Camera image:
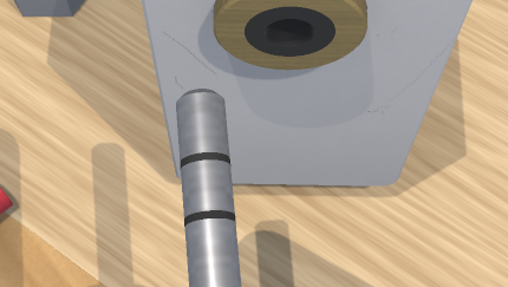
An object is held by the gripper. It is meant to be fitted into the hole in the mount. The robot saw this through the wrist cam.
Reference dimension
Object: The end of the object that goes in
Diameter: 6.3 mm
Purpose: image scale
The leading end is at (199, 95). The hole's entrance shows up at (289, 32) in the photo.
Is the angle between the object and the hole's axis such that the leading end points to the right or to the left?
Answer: left

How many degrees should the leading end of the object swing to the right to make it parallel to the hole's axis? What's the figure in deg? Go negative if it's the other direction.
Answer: 6

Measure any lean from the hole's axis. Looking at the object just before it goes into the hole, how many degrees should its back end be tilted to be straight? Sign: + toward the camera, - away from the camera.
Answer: +4°

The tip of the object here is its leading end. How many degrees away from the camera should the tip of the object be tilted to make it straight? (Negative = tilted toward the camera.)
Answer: 4°

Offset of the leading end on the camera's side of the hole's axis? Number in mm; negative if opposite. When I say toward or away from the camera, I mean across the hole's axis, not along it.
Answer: -1.1

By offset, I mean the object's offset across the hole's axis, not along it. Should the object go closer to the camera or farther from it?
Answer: Closer

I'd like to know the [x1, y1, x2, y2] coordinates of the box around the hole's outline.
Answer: [264, 18, 314, 45]

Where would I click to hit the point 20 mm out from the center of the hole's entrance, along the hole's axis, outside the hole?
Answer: (289, 171)

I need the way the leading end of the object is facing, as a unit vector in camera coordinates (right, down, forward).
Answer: [-0.09, -0.96, 0.27]

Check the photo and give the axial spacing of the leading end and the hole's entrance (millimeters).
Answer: 9.1 mm

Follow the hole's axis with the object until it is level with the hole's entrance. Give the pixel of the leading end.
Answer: (202, 35)

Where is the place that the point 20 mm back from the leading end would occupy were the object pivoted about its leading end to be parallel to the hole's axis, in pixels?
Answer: (193, 242)
